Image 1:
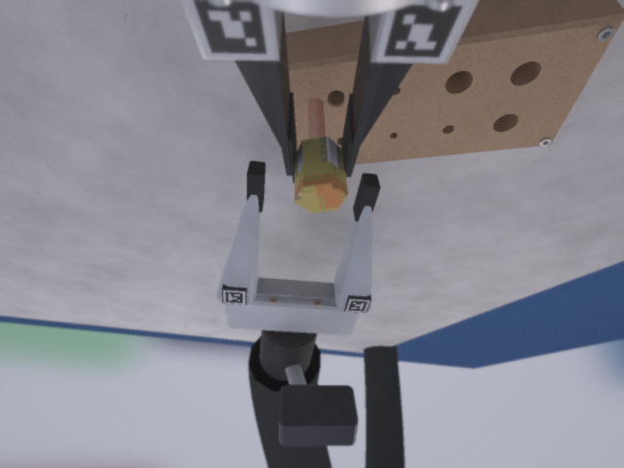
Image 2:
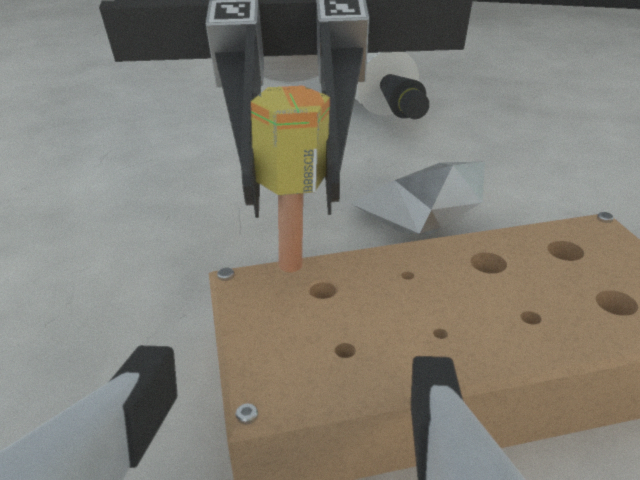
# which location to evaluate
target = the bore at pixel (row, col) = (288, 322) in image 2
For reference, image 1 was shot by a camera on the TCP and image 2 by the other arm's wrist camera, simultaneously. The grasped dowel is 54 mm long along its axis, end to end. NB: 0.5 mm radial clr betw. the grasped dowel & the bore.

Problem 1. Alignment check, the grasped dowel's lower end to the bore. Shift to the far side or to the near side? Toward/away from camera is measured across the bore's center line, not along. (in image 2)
Near side
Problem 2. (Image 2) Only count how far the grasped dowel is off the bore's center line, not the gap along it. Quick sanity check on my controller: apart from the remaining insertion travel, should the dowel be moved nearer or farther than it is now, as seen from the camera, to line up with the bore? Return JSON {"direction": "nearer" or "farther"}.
{"direction": "nearer"}
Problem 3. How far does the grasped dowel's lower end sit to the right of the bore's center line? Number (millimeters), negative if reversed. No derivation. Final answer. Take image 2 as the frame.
-10
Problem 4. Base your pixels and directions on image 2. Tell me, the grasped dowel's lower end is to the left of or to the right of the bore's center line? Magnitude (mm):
10 mm left
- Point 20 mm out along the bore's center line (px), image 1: x=336, y=128
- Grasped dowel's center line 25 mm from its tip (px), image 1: x=317, y=144
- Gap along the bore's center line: 7 mm
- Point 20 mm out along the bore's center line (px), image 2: x=321, y=235
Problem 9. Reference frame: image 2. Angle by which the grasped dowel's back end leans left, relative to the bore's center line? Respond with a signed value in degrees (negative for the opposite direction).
-3
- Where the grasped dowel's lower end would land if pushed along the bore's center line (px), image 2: x=291, y=284
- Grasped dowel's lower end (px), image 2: x=290, y=265
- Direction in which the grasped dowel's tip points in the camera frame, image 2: [-0.03, 0.83, 0.56]
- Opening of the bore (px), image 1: x=336, y=98
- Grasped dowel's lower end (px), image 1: x=315, y=103
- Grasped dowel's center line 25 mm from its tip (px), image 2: x=290, y=195
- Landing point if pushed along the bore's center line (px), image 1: x=315, y=93
